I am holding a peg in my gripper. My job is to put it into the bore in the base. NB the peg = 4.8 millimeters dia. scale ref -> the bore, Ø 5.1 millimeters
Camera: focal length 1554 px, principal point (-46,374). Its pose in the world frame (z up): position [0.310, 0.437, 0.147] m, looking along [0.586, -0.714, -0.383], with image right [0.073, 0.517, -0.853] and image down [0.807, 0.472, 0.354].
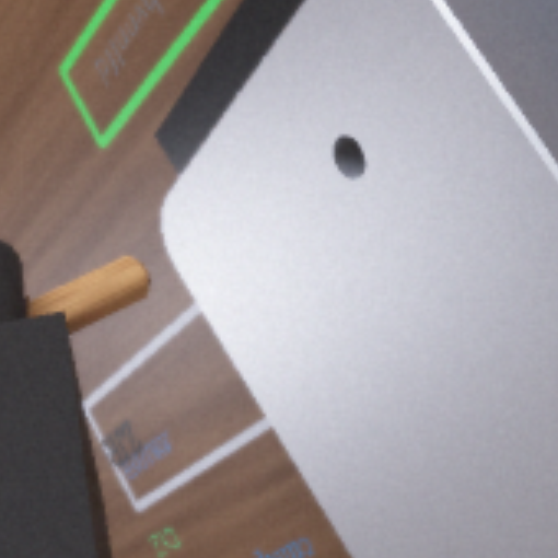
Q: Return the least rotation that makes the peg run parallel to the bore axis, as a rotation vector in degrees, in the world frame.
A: [0, -4, 0]

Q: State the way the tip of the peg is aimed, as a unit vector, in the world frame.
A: [-0.07, 0.00, -1.00]

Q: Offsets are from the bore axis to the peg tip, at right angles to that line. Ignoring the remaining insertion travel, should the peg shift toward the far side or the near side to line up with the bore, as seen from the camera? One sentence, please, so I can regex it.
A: It should shift toward the near side.

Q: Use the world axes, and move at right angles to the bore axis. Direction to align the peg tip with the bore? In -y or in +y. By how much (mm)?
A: -y, 1 mm
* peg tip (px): (141,274)
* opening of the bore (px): (349,157)
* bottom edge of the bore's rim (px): (357,179)
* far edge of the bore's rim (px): (335,163)
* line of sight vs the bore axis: 51°
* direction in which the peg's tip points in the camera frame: [0.85, -0.41, 0.34]
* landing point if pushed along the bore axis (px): (351,188)
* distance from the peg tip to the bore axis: 4 mm
